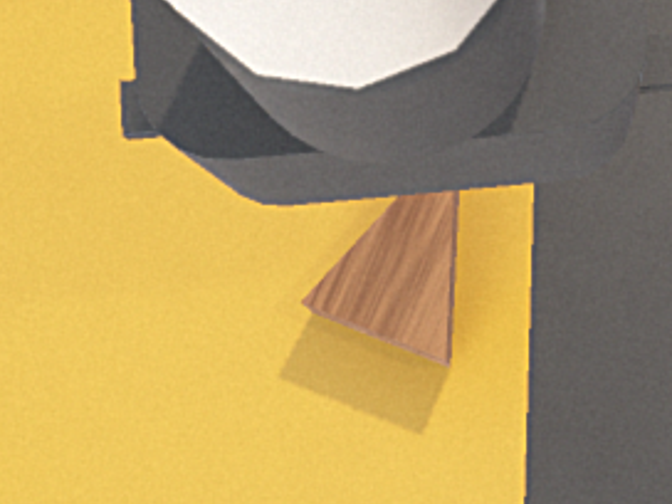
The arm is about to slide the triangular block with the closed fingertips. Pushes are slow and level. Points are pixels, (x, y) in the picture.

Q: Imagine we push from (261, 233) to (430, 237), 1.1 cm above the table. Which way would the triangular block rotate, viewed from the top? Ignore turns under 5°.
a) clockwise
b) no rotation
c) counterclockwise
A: a

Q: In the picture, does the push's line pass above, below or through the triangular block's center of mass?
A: Above it

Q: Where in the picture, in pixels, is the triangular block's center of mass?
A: (404, 269)

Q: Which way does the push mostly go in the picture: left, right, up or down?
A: right
